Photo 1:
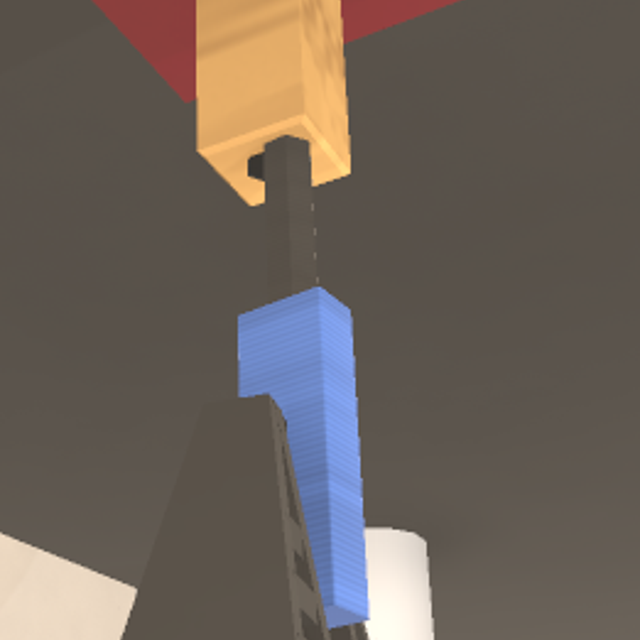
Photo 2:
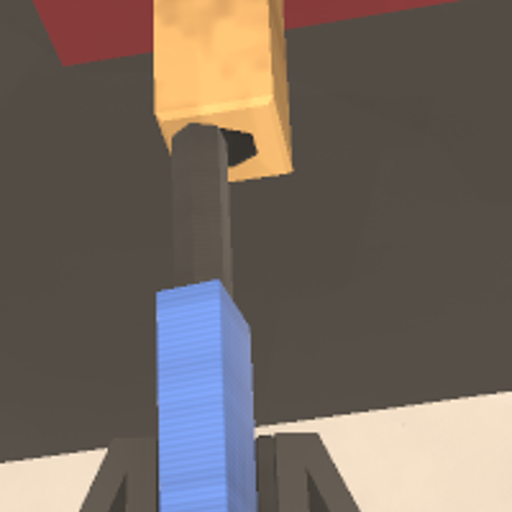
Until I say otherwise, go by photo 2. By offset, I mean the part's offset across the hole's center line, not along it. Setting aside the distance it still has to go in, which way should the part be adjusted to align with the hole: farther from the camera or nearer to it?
Farther
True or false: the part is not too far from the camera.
True
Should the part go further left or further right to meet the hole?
right
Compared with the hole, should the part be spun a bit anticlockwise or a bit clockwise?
clockwise
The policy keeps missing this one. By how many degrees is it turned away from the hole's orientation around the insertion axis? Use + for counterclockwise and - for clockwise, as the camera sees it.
7°
